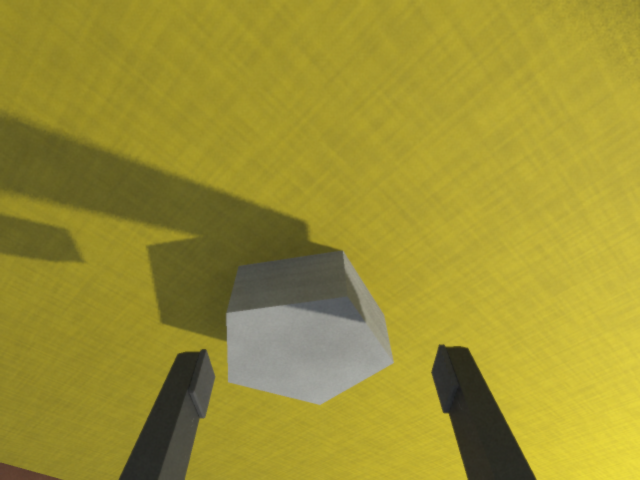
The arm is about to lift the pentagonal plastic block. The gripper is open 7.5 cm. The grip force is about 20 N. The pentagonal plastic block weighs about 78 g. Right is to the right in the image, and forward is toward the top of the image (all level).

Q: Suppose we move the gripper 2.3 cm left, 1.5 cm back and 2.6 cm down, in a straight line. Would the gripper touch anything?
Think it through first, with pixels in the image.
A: Path of the gripper's tip: [322, 360] to [267, 329]
Height above the table: 4.2 cm to 1.6 cm
After 2.3 cm, a finger hits the pentagonal plastic block at [384, 349].
Answer: Yes.

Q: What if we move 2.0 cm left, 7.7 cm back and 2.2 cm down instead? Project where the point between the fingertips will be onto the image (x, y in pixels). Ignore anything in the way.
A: [282, 414]

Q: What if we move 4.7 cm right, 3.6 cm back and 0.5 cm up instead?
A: [444, 426]

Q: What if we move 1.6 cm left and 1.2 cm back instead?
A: [276, 381]

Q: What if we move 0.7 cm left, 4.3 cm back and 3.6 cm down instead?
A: [307, 351]
